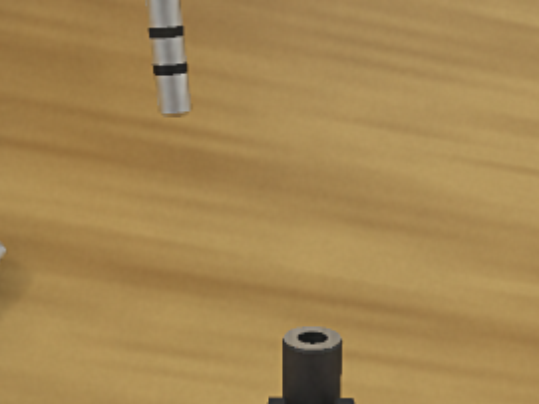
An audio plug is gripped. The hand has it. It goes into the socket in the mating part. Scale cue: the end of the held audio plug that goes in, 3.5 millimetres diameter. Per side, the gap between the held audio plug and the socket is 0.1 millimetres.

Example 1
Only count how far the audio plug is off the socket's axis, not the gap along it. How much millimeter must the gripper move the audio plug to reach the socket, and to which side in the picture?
14.9 mm to the right

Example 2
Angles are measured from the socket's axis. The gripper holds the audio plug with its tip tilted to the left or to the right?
The tip is tilted to the right.

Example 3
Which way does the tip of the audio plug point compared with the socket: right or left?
Right

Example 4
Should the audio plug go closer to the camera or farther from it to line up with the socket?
Farther

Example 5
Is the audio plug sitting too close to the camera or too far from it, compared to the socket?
Too close

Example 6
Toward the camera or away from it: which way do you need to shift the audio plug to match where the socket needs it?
Away
